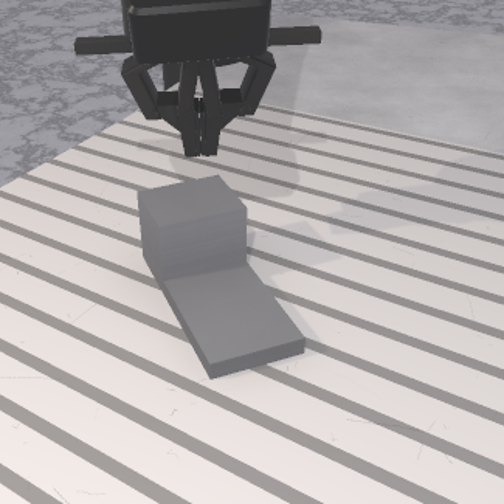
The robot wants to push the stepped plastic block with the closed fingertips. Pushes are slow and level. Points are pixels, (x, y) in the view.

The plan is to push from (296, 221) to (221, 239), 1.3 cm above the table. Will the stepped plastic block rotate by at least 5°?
Yes
